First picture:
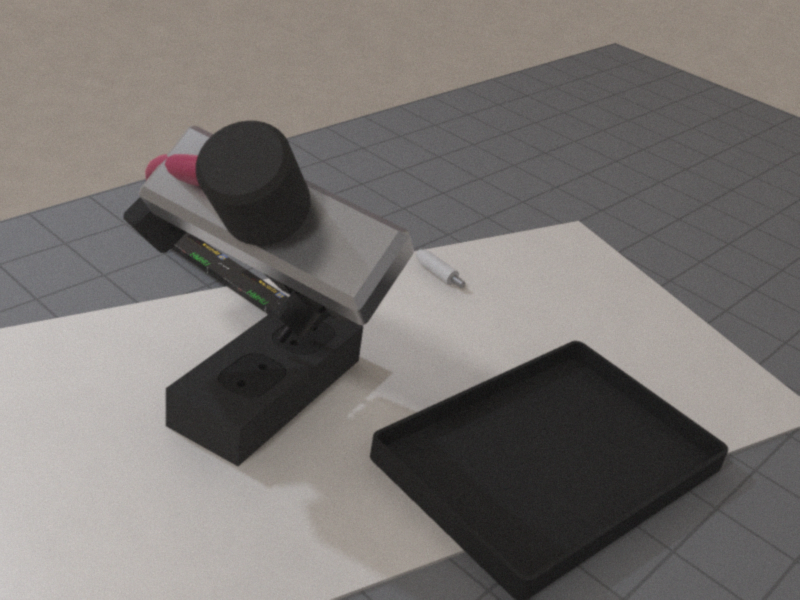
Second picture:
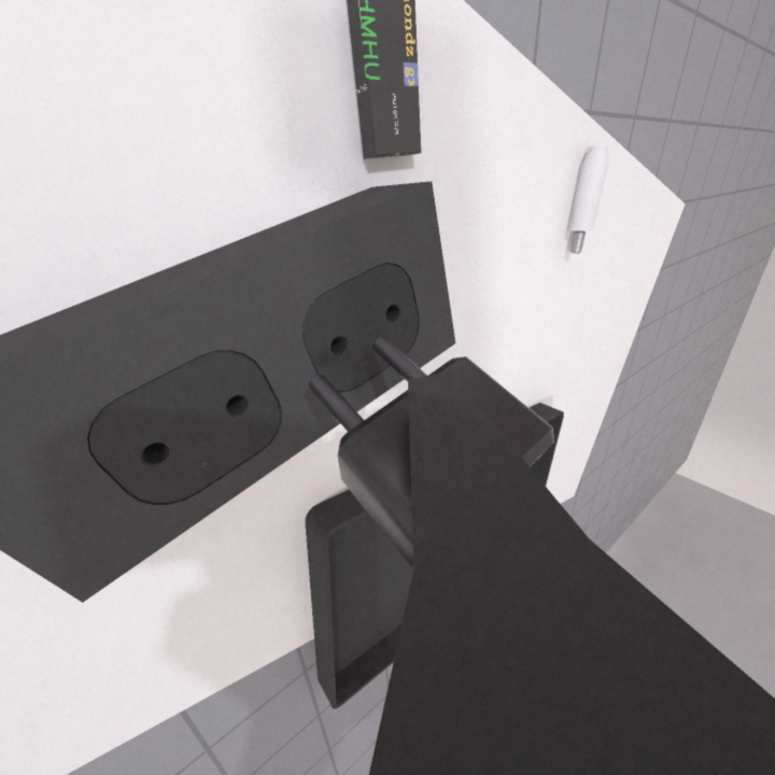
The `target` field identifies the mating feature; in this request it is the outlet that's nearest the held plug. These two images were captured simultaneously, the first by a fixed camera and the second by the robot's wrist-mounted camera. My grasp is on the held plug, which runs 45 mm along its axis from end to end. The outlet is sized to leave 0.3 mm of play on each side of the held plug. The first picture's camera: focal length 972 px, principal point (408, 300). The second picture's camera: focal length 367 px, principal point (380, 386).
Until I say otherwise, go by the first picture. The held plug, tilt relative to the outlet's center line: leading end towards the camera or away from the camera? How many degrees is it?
away, 15 degrees
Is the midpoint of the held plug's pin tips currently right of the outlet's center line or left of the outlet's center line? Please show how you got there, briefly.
Leading end at (291, 332), outlet at (303, 335)
Gap along the axis ≈ 8.8 mm
Pushed straight in, it lands at (290, 344)
Its miss has a component of 12.3 px left
Scale that way ≈ 1.72 px/mm
Offset = 12.3 / 1.72 = 7.2 mm
Answer: left
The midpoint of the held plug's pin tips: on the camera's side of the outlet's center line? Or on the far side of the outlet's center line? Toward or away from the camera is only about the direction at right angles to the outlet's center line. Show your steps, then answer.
The first picture: leading end at (291, 332), outlet at (303, 335)
The second picture: leading end at (347, 360), outlet at (367, 329)
Let g be the gap along the axis, d the offset away from the first picture's camera, and s the offset to the right in the first picture
s ≈ -7.1 mm
In the first picture it looks 0.8 mm out along the axis: 0.8 g + 0.6 d = 0.8
In the second picture it looks 8.6 mm across the axis (down is positive): -0.98 d + 0.22 s = 8.6
Solving: g = 8.8 mm, d = -10.4 mm
Answer: camera's side
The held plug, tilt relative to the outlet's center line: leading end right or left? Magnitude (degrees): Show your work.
Leading end at (291, 332)
30 mm back along its center line: (313, 302)
If it were straight, that would be at (295, 289)
The difference has a component of 19.3 px right
At about 1.81 px/mm, that's 19.3 / 1.81 = 10.7 mm
Its back end leans asin(10.7 / 30) = 21° that way, so its leading end points left
Answer: left, 21 degrees
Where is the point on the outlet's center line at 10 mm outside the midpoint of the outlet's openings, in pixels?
(305, 321)
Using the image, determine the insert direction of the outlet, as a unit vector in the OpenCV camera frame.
[-0.14, 0.82, 0.56]
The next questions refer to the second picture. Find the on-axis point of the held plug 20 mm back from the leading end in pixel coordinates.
(403, 416)
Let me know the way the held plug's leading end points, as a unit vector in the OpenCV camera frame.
[-0.64, -0.64, 0.41]
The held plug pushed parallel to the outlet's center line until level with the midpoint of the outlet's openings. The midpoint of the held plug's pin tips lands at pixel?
(329, 350)
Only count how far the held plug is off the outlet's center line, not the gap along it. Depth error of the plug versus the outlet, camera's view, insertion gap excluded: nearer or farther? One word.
nearer
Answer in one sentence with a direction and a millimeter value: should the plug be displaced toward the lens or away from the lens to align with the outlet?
It should be displaced 8.6 mm away from the lens.
